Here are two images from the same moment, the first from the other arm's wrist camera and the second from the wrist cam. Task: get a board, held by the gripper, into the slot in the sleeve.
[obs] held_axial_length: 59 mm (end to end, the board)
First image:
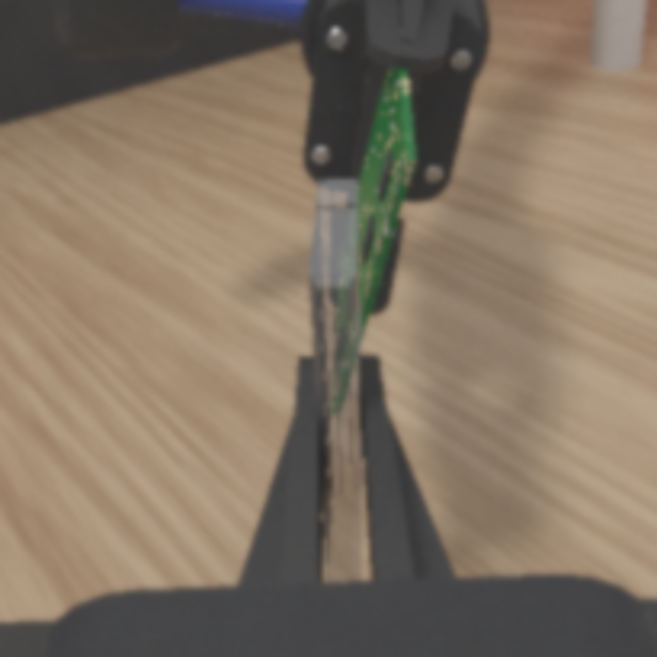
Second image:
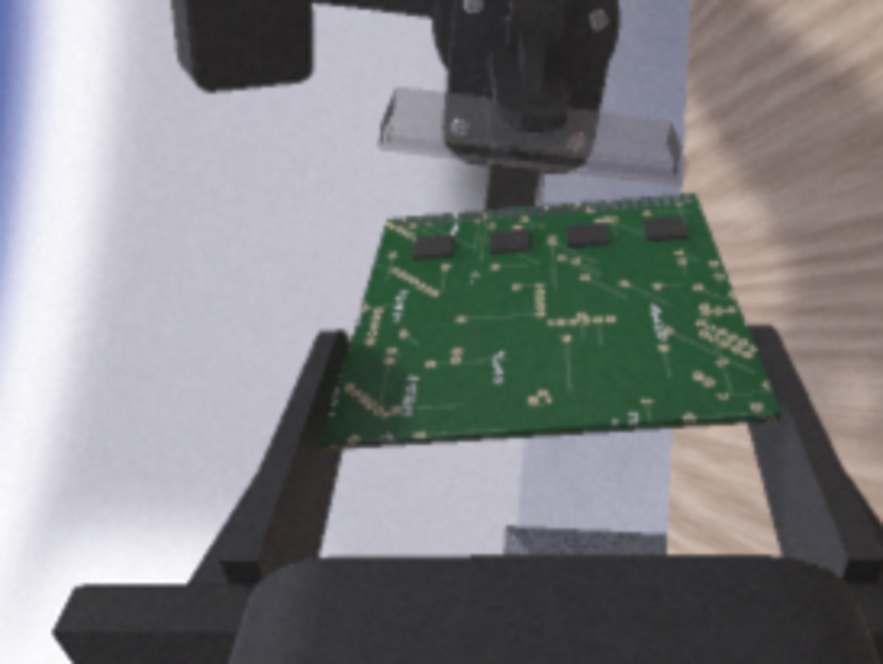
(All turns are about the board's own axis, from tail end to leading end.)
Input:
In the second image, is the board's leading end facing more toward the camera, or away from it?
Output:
Away
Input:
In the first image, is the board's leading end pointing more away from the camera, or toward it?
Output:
Toward
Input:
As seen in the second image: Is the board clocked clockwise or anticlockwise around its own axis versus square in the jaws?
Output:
Anticlockwise
